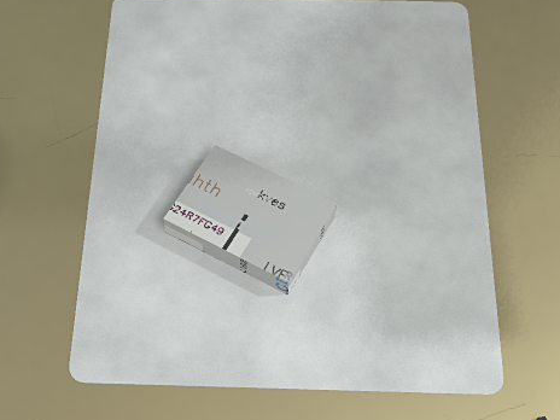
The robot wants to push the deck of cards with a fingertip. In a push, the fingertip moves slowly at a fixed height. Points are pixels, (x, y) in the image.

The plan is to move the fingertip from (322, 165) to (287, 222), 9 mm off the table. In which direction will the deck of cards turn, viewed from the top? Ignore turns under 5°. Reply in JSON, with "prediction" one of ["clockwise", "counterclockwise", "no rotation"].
{"prediction": "clockwise"}
